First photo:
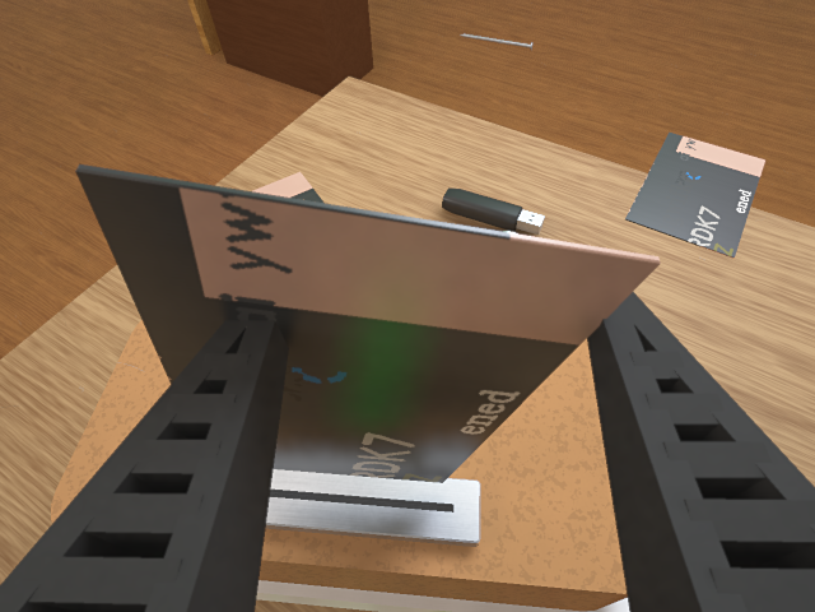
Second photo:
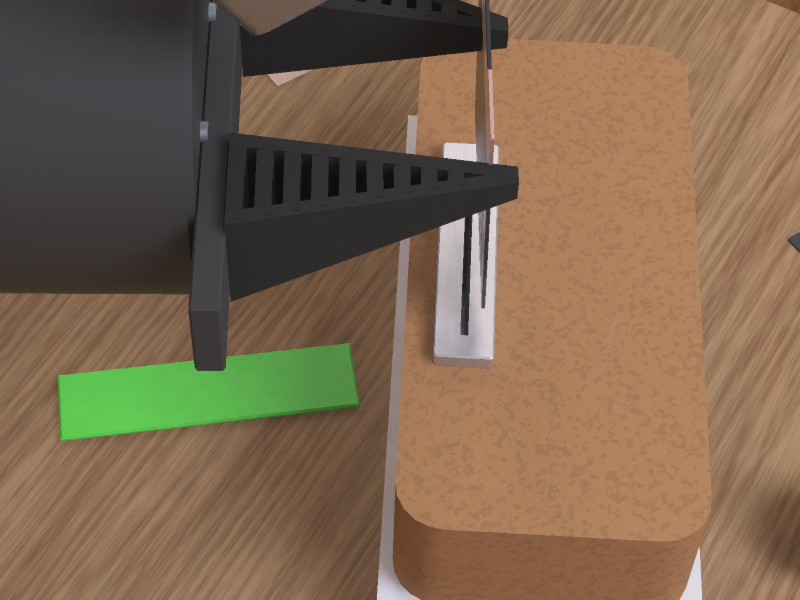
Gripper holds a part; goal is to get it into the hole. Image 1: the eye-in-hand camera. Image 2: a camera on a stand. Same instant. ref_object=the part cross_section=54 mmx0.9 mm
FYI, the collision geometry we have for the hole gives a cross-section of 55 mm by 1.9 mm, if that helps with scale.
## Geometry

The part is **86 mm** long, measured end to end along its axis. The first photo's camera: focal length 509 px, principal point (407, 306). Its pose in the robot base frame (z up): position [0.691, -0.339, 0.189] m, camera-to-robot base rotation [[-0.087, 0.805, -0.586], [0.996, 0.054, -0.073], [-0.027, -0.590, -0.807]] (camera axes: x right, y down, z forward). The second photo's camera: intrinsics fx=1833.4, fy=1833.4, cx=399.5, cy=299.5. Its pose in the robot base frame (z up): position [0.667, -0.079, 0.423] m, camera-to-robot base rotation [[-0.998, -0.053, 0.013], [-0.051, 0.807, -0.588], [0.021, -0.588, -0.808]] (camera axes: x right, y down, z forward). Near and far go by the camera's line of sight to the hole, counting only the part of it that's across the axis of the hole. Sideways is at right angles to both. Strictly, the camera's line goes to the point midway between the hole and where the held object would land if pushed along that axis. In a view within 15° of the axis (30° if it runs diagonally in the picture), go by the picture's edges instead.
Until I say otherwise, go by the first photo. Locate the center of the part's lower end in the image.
(328, 472)
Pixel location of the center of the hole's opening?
(342, 498)
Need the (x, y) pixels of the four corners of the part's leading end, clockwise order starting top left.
(214, 460), (437, 479), (437, 482), (213, 464)
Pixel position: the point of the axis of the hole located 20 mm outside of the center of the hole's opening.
(330, 472)
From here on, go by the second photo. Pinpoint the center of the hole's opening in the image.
(467, 245)
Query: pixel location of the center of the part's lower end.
(479, 207)
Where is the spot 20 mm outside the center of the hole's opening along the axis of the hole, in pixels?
(471, 194)
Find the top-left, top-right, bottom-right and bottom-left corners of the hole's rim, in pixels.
(466, 162), (474, 163), (468, 333), (460, 333)
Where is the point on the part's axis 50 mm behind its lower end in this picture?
(484, 108)
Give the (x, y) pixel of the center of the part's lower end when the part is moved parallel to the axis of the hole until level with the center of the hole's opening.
(476, 239)
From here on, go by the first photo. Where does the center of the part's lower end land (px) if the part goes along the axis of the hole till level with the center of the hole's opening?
(336, 488)
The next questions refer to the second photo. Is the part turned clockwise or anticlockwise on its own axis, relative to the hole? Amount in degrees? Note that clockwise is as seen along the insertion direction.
anticlockwise, 4 deg
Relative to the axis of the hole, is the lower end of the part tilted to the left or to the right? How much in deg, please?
right, 1 deg
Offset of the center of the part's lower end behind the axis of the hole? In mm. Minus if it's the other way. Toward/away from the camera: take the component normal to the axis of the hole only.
2.0
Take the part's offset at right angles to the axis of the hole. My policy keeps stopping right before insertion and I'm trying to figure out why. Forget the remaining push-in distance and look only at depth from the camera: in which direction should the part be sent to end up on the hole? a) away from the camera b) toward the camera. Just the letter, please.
b
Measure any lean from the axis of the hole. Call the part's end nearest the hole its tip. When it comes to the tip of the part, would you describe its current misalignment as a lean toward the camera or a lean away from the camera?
Away
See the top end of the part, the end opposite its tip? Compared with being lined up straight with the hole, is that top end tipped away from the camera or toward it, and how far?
Toward the camera, 13 degrees.
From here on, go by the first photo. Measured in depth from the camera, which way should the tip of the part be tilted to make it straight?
Toward the camera
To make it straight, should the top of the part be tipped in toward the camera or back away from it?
It should be tipped 9 degrees back away from the camera.
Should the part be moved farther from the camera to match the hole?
No
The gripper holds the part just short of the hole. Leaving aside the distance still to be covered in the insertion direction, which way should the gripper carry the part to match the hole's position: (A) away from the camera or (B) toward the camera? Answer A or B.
B
